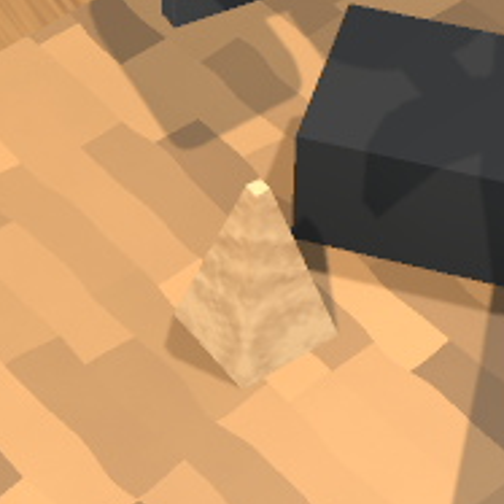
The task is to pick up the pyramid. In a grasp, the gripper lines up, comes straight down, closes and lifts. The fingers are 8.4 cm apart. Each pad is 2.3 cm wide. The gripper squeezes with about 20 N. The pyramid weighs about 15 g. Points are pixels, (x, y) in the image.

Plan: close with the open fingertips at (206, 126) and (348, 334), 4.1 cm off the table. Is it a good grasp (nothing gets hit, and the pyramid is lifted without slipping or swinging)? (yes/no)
yes
